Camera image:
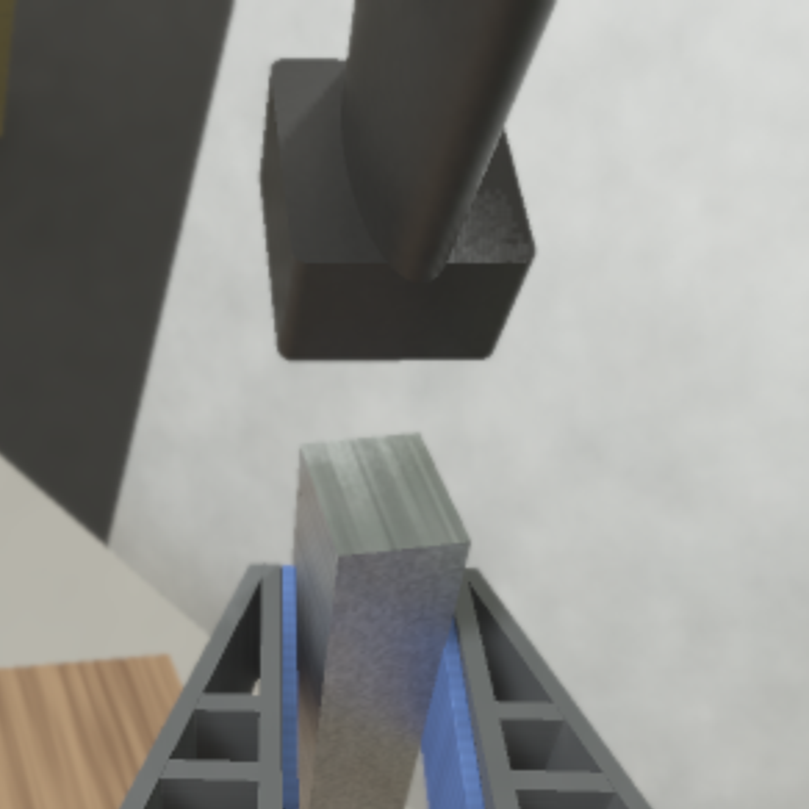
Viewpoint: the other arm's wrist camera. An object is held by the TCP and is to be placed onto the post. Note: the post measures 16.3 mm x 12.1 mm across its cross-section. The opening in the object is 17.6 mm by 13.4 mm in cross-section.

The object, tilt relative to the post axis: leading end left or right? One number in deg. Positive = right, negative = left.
-6
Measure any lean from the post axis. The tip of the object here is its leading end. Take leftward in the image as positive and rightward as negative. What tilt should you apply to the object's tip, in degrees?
-6°
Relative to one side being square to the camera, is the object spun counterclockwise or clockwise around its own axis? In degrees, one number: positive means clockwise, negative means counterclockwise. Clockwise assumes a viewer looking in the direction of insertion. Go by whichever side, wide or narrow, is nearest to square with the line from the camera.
-17
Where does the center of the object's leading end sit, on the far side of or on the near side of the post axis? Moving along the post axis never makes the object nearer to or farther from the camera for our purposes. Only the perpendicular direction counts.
Far side
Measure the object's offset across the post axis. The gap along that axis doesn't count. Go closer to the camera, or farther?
Closer.
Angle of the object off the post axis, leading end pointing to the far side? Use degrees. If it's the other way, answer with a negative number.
16
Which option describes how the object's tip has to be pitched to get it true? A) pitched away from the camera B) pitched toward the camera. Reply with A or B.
B
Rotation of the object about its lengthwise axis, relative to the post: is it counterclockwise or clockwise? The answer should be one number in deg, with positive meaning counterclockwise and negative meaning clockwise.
-5
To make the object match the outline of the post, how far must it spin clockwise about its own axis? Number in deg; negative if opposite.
-5
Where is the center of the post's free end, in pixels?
(381, 490)
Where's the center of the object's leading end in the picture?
(371, 261)
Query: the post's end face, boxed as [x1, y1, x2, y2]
[300, 432, 471, 556]
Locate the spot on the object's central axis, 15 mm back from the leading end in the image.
(411, 94)
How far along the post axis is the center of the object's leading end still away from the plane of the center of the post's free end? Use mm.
18.9 mm
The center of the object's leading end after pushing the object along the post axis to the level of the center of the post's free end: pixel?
(349, 446)
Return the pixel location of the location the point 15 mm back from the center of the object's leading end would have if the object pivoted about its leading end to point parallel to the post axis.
(394, 62)
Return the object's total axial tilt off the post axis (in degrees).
17 deg
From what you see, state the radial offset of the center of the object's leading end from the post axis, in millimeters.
7.1 mm
